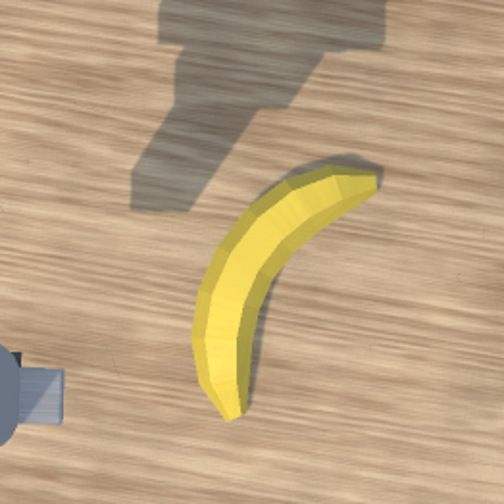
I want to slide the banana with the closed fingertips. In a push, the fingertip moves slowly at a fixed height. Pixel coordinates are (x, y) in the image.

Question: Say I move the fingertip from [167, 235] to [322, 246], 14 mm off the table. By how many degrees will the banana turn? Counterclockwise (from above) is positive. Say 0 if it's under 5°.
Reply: -40
